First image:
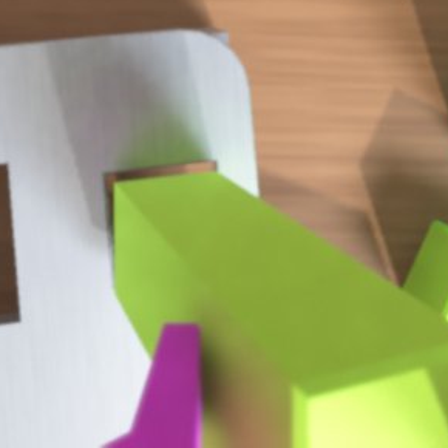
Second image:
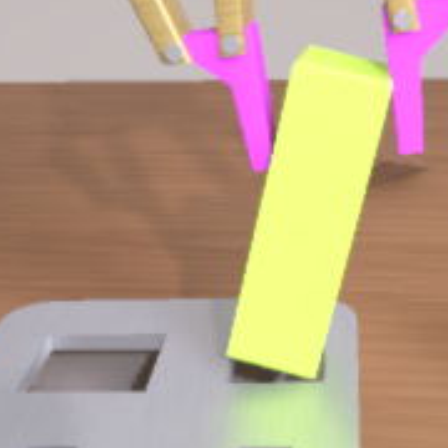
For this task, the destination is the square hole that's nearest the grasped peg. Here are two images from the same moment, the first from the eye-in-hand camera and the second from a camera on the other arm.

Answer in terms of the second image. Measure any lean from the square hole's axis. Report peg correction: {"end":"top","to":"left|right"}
{"end":"top","to":"left"}
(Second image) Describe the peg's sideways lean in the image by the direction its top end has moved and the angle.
Right, 15°
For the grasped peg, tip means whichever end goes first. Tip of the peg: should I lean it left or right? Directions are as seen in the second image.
Right.
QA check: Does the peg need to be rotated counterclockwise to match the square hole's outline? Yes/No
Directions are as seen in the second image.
Yes
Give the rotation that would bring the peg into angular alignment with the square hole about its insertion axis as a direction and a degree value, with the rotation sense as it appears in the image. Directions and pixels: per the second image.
anticlockwise 5 deg
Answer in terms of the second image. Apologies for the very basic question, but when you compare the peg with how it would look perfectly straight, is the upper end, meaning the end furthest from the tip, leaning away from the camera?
No
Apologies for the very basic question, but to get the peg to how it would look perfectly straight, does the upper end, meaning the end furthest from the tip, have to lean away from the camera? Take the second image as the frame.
Yes
